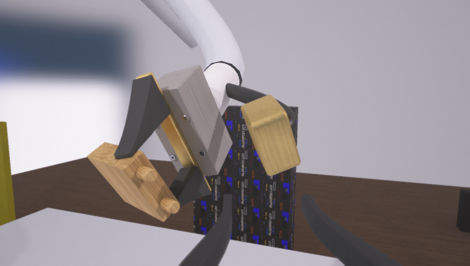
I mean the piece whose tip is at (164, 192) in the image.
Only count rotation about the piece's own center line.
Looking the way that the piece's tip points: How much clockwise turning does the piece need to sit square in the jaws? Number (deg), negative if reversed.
-4.3
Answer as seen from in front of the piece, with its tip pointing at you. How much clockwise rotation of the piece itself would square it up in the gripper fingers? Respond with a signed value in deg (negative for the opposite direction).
4.3
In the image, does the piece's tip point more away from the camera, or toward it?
toward
